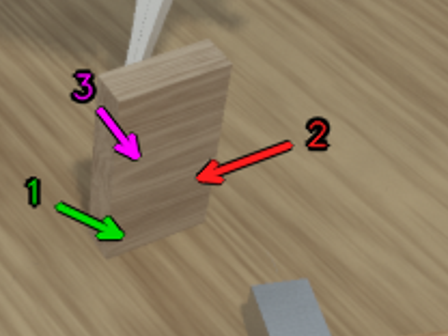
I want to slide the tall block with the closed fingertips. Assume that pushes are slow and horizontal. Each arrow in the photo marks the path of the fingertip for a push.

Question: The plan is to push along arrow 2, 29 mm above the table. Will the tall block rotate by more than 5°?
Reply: No
